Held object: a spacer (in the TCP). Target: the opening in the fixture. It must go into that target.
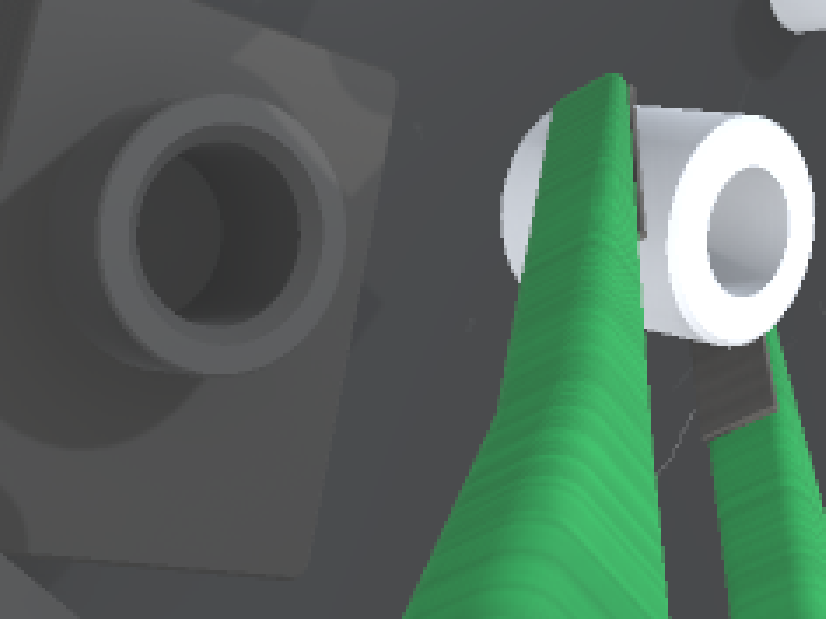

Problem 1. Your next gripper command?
Tilt the spacer's back end 7.1 degrees up in the image and 2.3 degrees towards the camera, pivoting on its leading end. Move the spacer 0.0027 m down in the image and 0.0157 m towards the camera. Then slide it straight in.

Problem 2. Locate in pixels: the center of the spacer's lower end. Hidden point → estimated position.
(578, 205)

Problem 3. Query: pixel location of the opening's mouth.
(230, 233)

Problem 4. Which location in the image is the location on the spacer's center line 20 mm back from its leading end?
(734, 229)

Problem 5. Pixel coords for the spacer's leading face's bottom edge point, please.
(570, 309)

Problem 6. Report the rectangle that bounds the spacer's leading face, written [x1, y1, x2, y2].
[501, 101, 648, 309]

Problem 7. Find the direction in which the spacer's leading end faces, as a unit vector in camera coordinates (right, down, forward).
[-0.69, -0.08, 0.72]

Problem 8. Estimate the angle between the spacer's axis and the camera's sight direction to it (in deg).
46.4 degrees

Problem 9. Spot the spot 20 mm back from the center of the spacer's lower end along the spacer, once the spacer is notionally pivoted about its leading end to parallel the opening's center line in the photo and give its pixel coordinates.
(729, 202)

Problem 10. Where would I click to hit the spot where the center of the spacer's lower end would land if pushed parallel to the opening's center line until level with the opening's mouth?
(343, 209)
